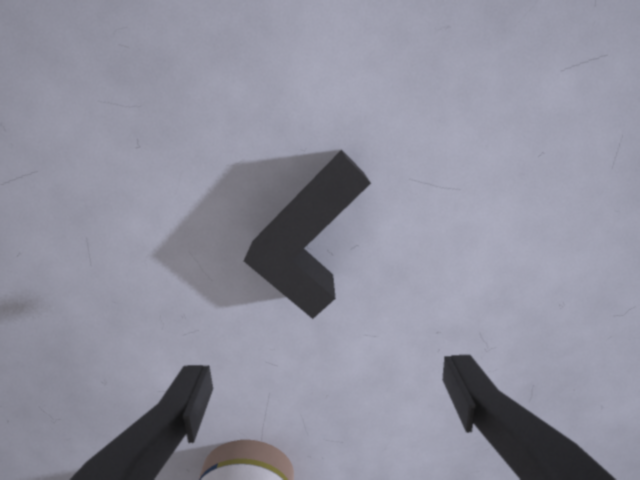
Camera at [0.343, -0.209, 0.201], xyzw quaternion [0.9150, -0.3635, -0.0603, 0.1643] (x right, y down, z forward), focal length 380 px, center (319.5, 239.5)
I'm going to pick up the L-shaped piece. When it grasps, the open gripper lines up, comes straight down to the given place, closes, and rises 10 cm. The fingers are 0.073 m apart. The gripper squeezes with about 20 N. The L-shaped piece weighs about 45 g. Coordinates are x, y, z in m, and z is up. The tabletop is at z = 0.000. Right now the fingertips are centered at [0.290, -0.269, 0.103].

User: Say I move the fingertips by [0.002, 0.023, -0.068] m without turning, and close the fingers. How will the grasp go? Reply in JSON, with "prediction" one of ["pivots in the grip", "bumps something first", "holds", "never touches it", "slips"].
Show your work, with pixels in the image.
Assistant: Open fingertips: [215, 246] and [371, 240]
Their height above the table: 0.035 m
Way in: clear.
Between the pads: nothing. They close 0.006 m short of it.
Answer: {"prediction": "never touches it"}

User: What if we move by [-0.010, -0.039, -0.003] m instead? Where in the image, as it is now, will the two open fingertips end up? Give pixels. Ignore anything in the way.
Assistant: [276, 452] and [482, 444]

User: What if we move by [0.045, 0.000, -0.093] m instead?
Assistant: [315, 205] and [455, 199]
